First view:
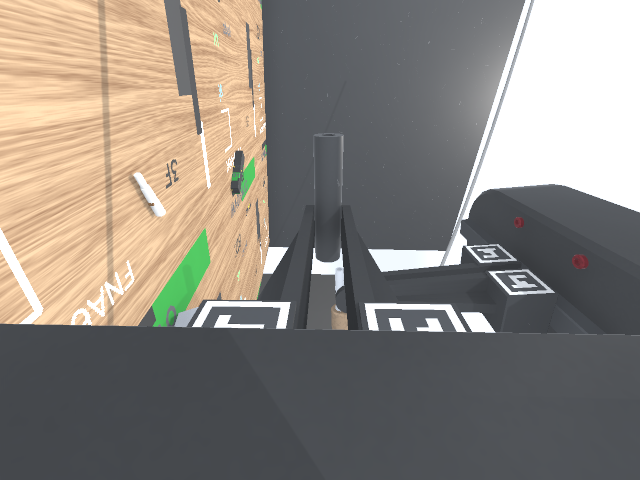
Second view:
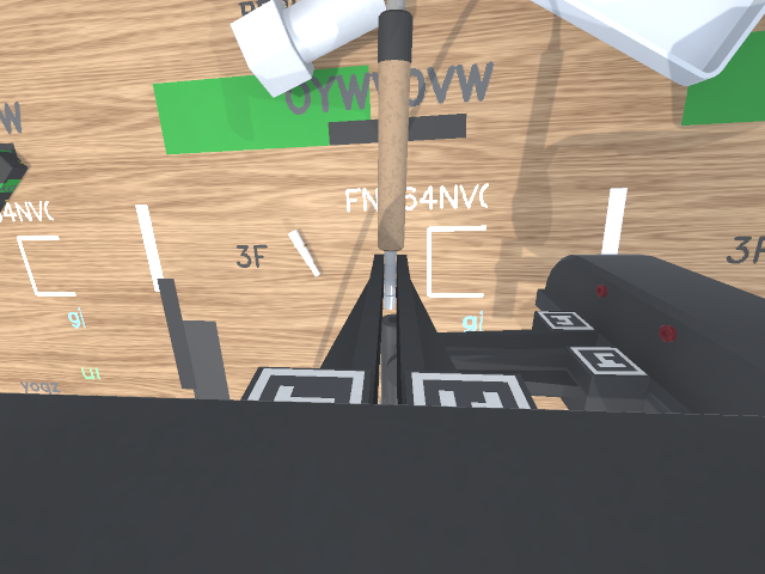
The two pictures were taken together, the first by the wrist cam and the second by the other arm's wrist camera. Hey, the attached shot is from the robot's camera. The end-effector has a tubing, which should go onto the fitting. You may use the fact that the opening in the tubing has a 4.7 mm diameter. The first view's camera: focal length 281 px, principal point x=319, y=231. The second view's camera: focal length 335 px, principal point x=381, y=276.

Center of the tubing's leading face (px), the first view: x=327, y=256
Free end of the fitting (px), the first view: x=339, y=269
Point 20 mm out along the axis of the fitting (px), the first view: x=338, y=226
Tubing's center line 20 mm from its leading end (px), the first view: x=328, y=211
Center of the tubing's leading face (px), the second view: x=393, y=319
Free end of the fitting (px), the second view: x=389, y=307
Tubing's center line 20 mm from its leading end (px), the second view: x=394, y=367
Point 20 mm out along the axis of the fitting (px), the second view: x=388, y=357
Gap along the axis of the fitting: 7 mm
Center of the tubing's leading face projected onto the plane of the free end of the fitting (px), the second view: x=394, y=301
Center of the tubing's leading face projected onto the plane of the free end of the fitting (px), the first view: x=328, y=271
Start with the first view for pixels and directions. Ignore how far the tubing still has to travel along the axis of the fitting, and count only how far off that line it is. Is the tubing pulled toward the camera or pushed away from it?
pulled
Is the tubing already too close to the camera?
Yes
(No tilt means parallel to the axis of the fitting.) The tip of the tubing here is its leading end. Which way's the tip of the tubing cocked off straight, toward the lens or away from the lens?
Away
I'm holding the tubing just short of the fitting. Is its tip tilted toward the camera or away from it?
Away from the camera.
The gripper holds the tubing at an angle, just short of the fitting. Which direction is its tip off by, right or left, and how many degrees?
Left, 2 degrees
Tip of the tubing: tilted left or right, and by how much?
Left by 2°
